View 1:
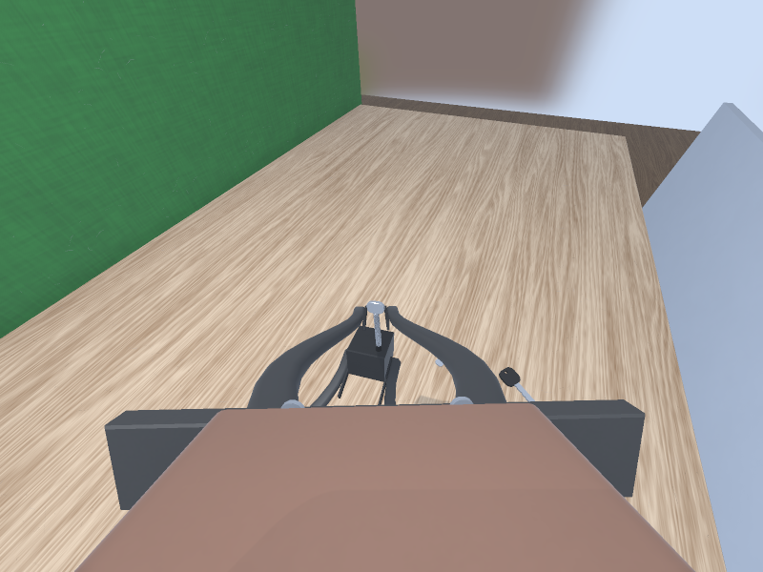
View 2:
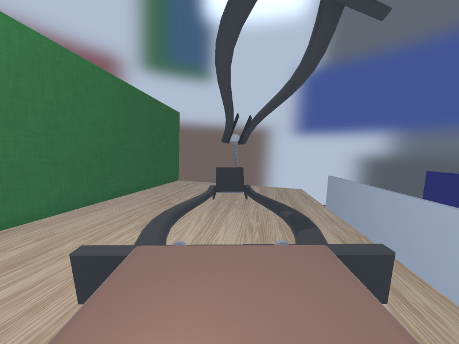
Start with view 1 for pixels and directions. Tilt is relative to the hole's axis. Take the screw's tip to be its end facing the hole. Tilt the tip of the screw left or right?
Left

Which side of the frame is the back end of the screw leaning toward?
Left

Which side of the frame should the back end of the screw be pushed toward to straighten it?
Right

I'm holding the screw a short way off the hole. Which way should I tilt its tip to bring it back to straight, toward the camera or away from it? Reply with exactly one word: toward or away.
away

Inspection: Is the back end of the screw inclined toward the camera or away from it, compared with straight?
The back end is inclined 2° away from the camera.

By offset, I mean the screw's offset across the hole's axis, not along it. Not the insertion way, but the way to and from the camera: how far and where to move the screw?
1.5 mm closer to the camera
